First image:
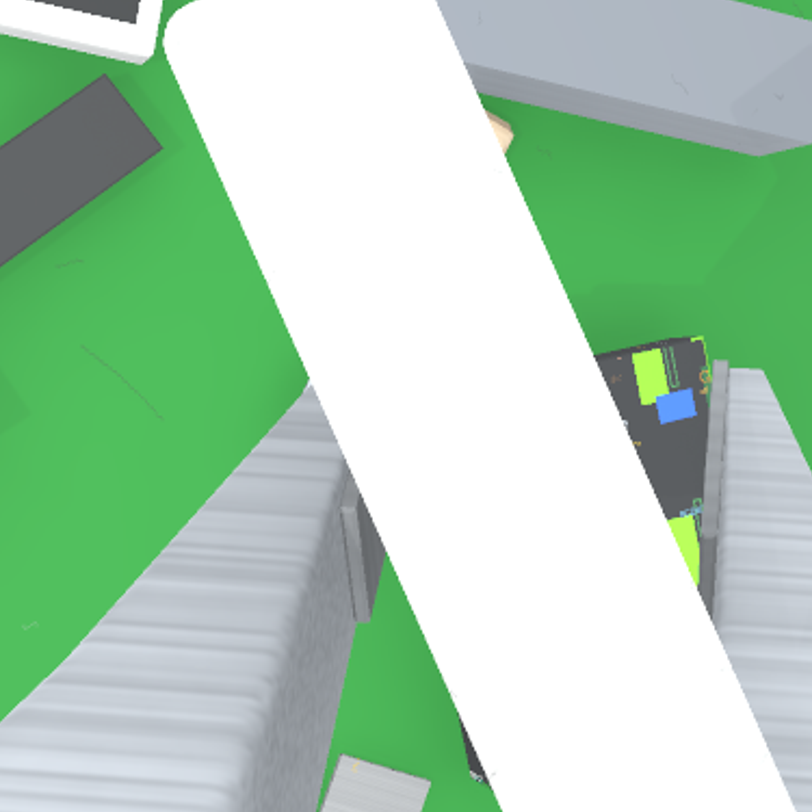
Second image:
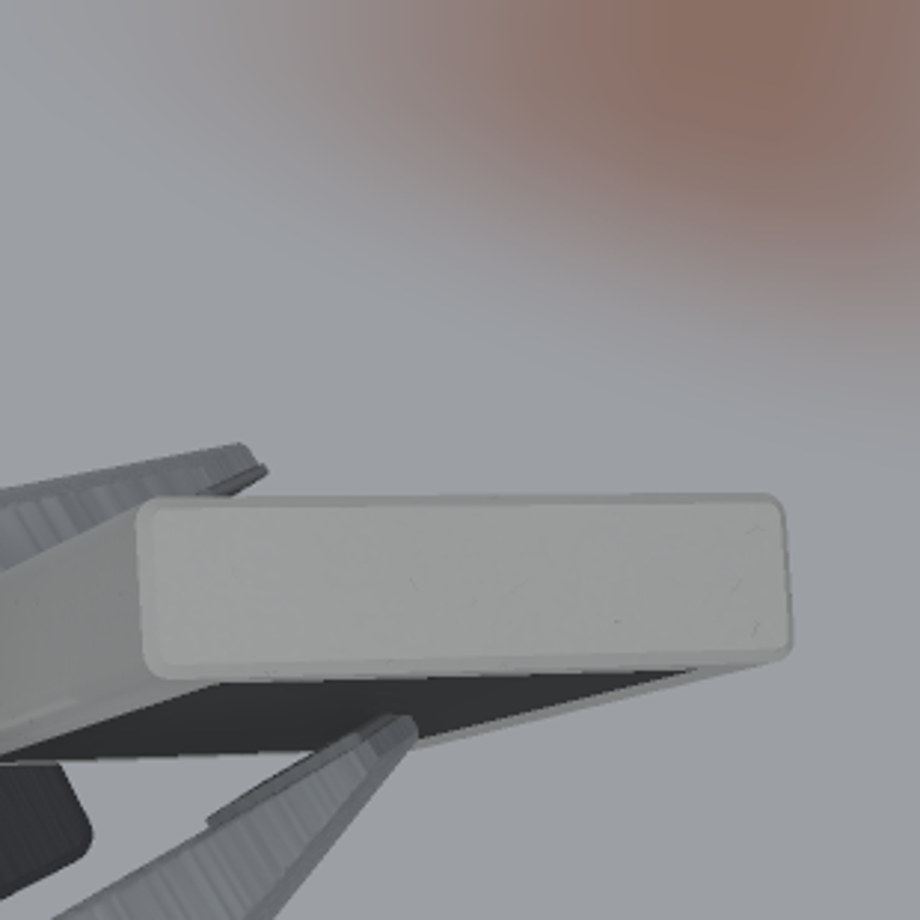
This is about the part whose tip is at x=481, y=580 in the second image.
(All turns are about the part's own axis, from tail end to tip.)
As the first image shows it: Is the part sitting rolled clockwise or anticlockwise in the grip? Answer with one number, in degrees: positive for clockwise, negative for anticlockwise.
-28

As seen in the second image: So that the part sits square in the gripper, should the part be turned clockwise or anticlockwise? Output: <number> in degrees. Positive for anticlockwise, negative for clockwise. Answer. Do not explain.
+28

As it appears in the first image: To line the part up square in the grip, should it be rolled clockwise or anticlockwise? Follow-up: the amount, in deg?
clockwise, 28°
